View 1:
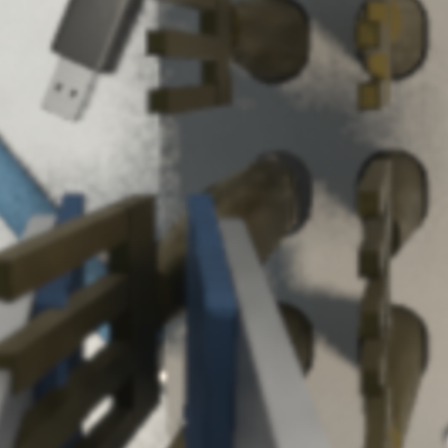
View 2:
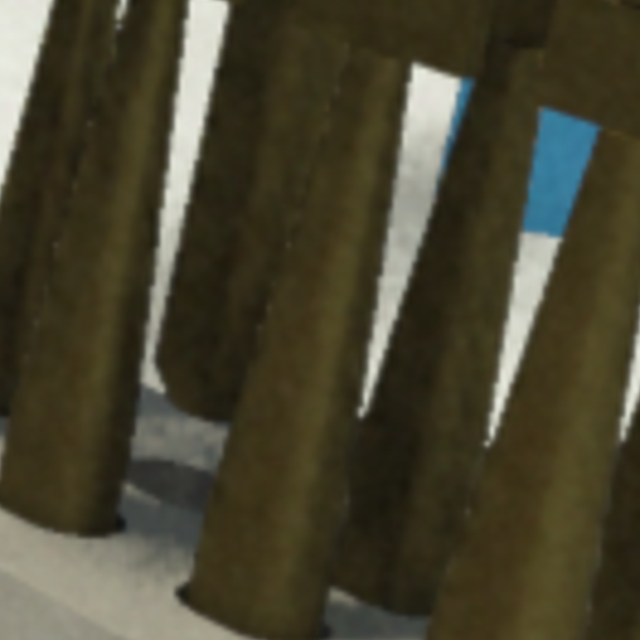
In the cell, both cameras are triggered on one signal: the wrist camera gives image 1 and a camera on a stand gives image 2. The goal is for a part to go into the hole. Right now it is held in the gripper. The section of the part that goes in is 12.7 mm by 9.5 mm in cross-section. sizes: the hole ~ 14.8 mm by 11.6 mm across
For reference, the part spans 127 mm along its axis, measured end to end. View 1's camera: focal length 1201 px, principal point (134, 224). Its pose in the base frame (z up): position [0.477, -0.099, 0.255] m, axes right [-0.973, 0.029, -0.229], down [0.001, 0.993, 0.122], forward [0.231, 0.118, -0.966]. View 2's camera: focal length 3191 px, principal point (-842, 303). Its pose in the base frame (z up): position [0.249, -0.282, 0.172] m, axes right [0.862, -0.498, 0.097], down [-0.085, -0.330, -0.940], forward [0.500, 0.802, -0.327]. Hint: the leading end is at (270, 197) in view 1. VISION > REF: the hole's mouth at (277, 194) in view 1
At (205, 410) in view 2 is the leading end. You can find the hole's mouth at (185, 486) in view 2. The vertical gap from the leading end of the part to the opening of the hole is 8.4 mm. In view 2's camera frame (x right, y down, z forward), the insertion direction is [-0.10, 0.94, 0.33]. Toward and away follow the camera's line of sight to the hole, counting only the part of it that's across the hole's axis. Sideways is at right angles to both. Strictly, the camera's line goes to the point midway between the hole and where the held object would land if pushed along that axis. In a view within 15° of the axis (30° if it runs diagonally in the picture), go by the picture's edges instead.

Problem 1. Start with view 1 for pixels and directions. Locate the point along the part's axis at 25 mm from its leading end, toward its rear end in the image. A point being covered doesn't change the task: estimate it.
(249, 215)
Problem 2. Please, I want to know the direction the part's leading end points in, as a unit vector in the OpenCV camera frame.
[0.23, -0.12, 0.97]
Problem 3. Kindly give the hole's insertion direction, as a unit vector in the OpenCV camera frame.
[0.23, -0.12, 0.97]
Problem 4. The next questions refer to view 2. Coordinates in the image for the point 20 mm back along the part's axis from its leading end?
(246, 222)
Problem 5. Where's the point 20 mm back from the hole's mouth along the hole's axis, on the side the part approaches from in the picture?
(226, 301)
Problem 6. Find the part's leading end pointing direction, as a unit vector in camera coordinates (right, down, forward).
[-0.10, 0.94, 0.33]
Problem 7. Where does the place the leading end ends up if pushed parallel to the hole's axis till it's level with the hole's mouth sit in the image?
(188, 487)
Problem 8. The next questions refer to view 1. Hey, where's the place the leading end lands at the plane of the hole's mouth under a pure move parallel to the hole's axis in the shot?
(276, 192)
